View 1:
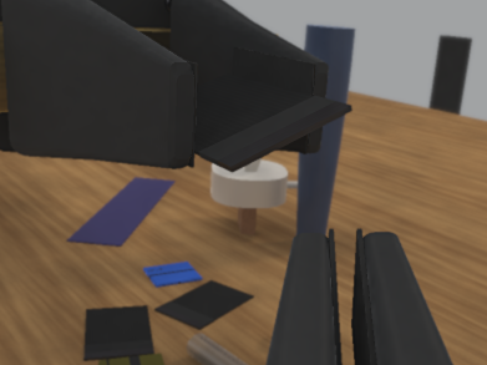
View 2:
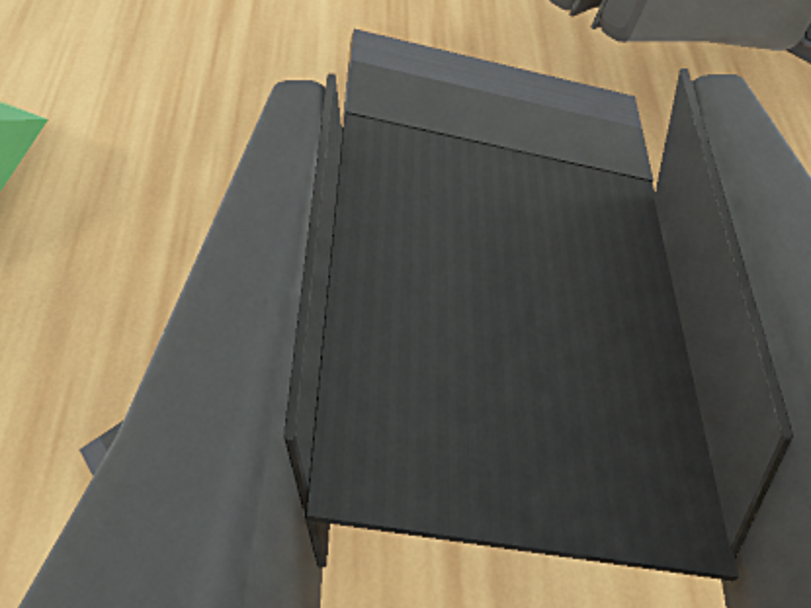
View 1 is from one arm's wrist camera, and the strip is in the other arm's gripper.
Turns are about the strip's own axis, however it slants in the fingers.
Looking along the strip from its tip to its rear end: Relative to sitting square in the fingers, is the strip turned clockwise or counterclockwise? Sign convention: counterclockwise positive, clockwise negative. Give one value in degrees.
19

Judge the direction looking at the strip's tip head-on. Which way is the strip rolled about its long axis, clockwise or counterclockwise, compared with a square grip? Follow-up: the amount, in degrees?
counterclockwise, 19°
